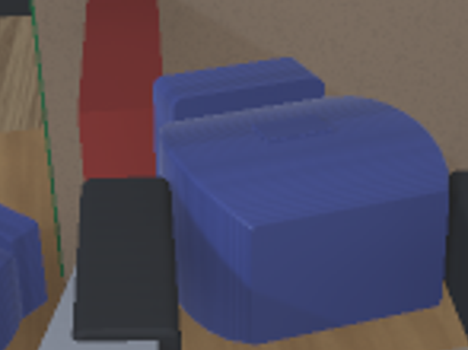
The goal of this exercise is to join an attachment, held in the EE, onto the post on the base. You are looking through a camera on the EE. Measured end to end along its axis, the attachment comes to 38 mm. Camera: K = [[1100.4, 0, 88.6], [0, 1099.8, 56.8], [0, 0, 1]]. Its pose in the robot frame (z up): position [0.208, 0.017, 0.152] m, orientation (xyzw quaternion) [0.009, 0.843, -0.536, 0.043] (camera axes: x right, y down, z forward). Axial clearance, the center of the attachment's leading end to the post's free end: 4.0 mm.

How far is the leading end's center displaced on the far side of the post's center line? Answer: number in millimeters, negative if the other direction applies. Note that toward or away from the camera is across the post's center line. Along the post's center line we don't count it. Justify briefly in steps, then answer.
Leading end at (226, 135), post at (124, 148)
Gap along the axis ≈ 4.0 mm
Pushed straight on, it lands at (223, 122)
Its miss has a component of 18.5 px nearer to the camera
Scale that way ≈ 5.83 px/mm
Offset = 18.5 / 5.83 = 3.2 mm
Answer: -3.2
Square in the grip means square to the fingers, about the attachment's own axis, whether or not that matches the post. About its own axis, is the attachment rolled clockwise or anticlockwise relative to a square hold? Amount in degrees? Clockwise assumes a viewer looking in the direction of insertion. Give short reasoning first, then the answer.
Across its leading end, its midline runs from (154, 147) to (295, 123)
Square in the fingers, that would run from (154, 146) to (295, 124)
So it's rolled about 1° anticlockwise
Answer: 1° anticlockwise
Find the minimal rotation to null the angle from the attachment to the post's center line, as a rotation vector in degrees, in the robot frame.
[-3, 0, -17]
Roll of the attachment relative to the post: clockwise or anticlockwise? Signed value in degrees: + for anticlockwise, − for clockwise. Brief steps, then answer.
Across its leading end, its midline runs from (154, 147) to (295, 123)
Matched to the post, that would run from (154, 150) to (295, 121)
So it's rolled about 2° clockwise
Answer: -2
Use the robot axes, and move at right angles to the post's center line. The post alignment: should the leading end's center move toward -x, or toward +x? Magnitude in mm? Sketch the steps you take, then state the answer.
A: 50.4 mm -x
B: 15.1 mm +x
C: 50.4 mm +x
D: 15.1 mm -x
Move to the right ≈ -15.2 mm, along [-1.00, 0.00, 0.02]
Move further from the camera ≈ 3.2 mm, along [-0.02, 0.00, -1.00]
x: -15.2 × -1.0 + 3.2 × -0.02 = 15.1 mm
Answer: B
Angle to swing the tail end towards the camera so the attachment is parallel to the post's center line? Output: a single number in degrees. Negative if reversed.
-3
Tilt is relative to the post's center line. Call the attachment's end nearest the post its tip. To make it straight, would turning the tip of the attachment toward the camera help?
Yes
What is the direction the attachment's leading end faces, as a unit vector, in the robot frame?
[0.30, -0.95, -0.06]
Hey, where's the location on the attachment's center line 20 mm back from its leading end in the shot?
(284, 197)
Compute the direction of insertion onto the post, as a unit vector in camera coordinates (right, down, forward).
[0.03, -0.43, 0.90]
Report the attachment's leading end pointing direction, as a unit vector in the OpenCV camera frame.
[-0.26, -0.34, 0.90]
